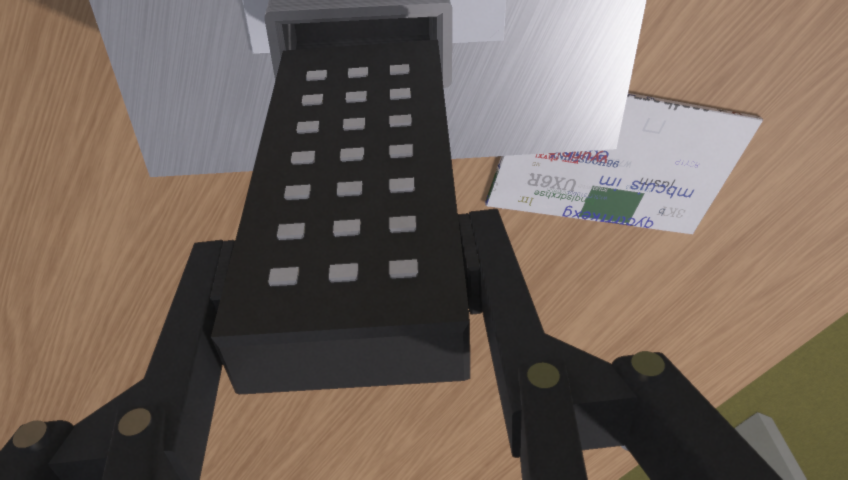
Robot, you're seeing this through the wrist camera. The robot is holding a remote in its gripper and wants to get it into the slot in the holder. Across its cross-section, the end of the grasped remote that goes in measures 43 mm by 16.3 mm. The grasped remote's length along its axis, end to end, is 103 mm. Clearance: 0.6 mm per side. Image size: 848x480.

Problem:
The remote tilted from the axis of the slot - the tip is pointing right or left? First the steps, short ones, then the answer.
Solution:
Tip at [363, 69]
50 mm back along its center line: [357, 176]
If it were straight, that would be at [366, 166]
The difference has a component of 9.2 px left
At about 4.37 px/mm, that's 9.2 / 4.37 = 2.1 mm
Its rear end leans asin(2.1 / 50) = 2° that way, so its tip points right
Answer: right

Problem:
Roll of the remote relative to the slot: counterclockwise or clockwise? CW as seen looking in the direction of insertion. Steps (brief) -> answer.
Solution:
Across its tip, its midline runs from [293, 74] to [434, 64]
Matched to the slot, that would run from [292, 71] to [434, 67]
So it's rolled about 2° counterclockwise
Answer: counterclockwise

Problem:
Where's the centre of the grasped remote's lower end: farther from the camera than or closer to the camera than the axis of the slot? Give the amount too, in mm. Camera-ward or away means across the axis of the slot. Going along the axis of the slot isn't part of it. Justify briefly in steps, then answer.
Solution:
Tip at [363, 69], slot at [362, 51]
Gap along the axis ≈ 6.8 mm
Pushed straight in, it lands at [363, 59]
Its miss has a component of 7.7 px farther from the camera
Scale that way ≈ 3.24 px/mm
Offset = 7.7 / 3.24 = 2.4 mm
Answer: farther, 2.4 mm

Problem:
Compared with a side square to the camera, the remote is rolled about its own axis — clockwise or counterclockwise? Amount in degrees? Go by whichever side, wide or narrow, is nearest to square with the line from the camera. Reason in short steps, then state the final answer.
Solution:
Across its tip, its midline runs from [293, 74] to [434, 64]
Square to the camera, that would run from [292, 63] to [434, 75]
So it's rolled about 10° counterclockwise
Answer: counterclockwise, 10°

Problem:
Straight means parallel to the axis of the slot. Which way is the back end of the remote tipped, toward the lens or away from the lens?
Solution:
Away from the lens

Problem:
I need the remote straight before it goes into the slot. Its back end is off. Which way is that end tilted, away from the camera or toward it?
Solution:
Away from the camera.

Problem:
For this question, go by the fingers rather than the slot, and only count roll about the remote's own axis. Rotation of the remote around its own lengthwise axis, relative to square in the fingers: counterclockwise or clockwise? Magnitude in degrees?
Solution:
clockwise, 1°

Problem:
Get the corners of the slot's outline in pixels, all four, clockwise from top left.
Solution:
[281, 26], [437, 18], [437, 75], [290, 83]

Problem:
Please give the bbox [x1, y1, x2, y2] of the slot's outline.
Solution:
[281, 18, 437, 83]

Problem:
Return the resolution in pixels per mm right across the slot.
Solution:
3.4

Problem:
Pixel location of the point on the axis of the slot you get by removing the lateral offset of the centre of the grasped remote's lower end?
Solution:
[362, 61]
